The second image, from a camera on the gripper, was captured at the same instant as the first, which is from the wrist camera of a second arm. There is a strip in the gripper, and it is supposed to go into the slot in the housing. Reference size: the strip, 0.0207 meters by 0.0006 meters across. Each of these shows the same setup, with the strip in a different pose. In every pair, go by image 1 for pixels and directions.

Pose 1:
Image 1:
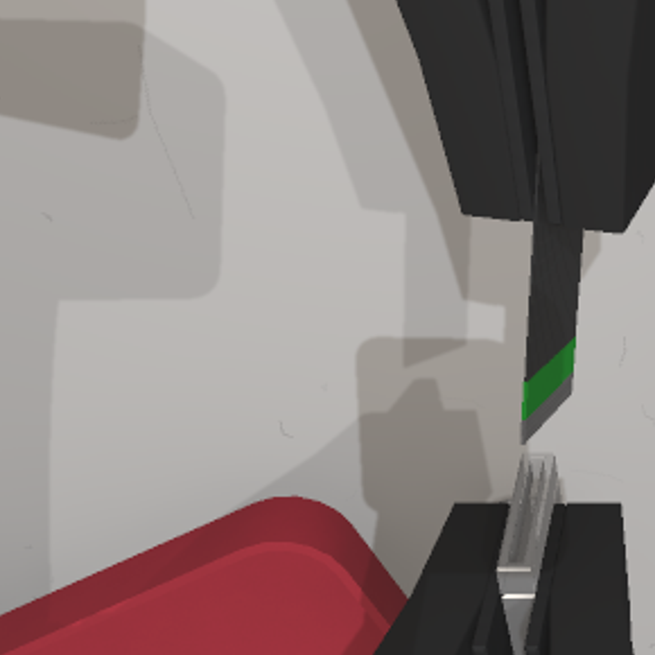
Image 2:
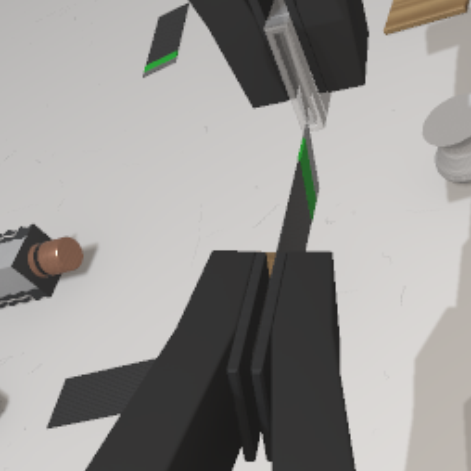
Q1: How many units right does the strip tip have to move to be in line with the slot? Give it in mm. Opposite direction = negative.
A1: -5
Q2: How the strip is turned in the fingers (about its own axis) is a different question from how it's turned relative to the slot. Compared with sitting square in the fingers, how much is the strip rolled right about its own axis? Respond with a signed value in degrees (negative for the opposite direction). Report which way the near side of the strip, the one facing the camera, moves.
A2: 1
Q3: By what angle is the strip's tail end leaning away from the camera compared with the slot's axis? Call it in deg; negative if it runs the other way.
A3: 12
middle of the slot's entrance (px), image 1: (526, 506)
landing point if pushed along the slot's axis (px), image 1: (549, 432)

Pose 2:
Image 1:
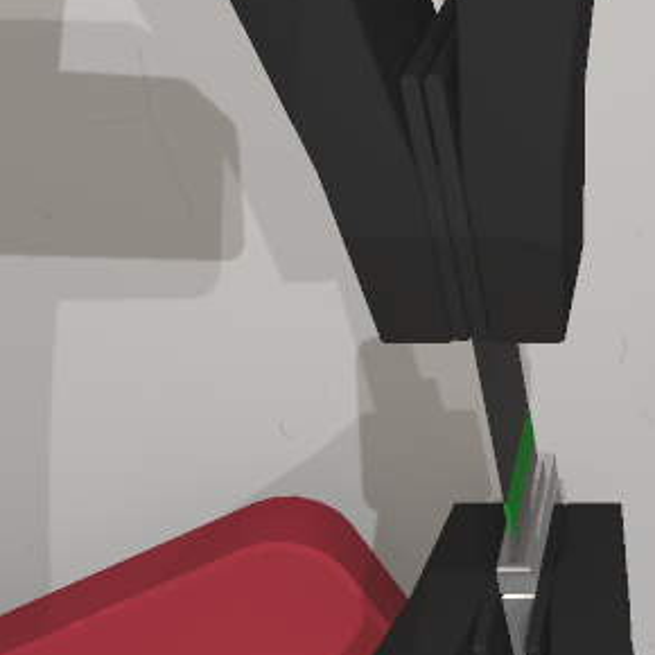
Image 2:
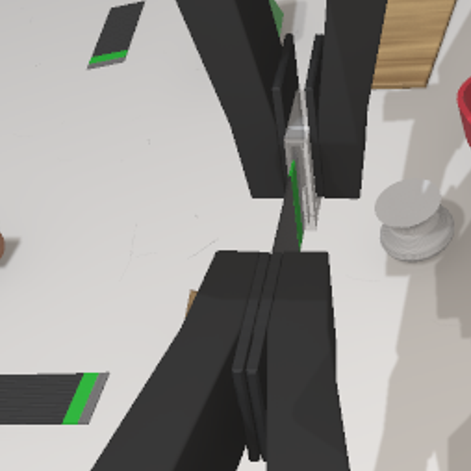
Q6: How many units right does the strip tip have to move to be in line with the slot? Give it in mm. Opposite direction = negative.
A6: 0
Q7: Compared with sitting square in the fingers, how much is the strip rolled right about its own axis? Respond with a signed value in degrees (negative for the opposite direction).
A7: 0
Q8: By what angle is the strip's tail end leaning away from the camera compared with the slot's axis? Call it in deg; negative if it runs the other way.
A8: 0
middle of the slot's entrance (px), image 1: (526, 506)
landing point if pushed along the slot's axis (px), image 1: (526, 506)

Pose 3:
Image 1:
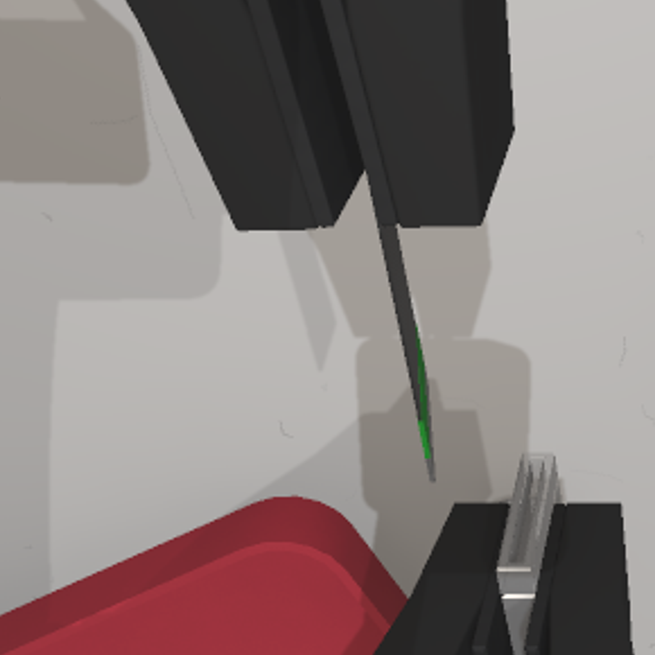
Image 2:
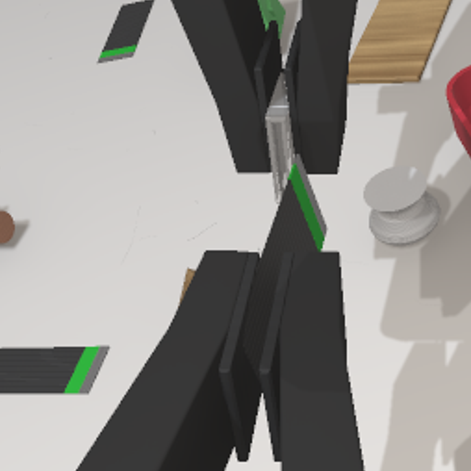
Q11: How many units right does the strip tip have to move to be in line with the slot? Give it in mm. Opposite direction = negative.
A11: 11
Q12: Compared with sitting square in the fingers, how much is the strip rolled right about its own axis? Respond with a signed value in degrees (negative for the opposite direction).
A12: 14
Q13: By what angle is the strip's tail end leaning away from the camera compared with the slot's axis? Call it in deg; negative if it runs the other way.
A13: -1
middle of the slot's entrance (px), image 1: (526, 506)
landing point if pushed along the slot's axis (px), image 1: (452, 522)

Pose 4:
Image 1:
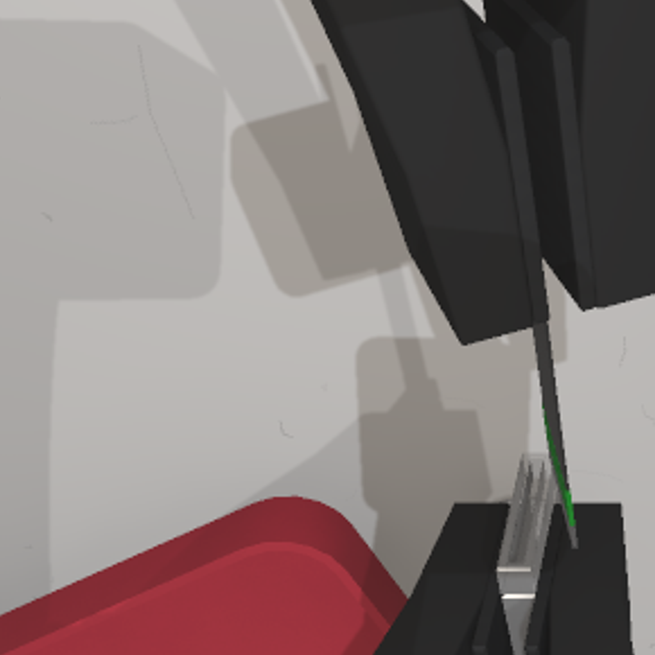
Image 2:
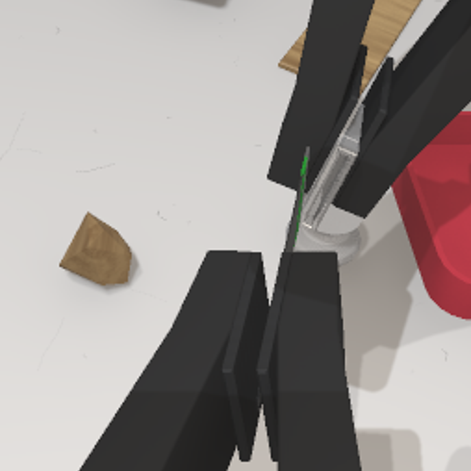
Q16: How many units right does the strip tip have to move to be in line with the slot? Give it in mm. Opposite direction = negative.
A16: -5
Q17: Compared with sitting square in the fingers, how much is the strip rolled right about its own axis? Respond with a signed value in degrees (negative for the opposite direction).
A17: -11
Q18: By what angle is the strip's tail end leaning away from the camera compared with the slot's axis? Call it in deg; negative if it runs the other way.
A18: 3
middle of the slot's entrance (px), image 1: (526, 506)
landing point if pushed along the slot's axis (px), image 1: (565, 516)
